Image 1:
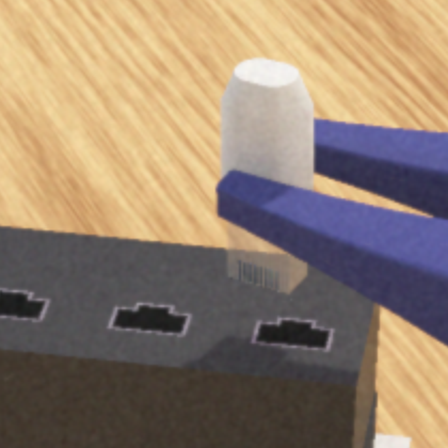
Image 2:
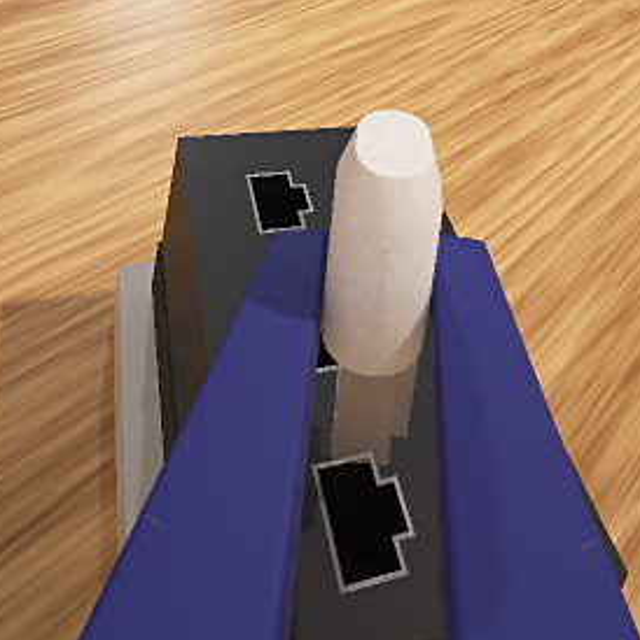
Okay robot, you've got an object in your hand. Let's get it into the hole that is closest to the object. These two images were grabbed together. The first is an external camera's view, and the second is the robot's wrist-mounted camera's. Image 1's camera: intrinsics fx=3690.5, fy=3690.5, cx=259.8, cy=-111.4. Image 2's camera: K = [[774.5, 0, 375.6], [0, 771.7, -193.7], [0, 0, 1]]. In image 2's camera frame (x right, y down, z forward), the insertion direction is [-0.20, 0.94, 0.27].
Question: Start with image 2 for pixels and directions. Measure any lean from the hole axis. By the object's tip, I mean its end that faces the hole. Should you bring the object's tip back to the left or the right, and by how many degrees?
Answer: The left, 6°

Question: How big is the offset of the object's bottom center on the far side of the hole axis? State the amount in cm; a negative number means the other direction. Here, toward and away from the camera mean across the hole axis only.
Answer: +0.38

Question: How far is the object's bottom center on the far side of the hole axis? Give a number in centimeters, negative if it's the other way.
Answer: +0.38

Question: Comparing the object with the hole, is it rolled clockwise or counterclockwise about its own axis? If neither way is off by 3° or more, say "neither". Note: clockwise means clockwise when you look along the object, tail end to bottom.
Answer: Clockwise
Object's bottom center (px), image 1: (267, 277)
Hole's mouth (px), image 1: (292, 336)
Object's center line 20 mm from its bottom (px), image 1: (267, 173)
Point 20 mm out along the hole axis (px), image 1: (299, 228)
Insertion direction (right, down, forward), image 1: [-0.05, 0.94, 0.35]
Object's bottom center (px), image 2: (361, 412)
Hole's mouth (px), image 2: (357, 517)
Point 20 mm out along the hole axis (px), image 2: (392, 394)
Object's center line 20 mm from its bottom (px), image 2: (377, 281)
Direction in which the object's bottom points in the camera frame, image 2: [-0.10, 0.96, 0.27]
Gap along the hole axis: 1.06 cm
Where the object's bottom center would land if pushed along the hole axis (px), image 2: (344, 474)
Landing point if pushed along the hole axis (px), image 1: (264, 333)

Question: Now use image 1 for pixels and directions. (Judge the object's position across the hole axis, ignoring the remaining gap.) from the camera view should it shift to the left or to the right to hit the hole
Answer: to the right
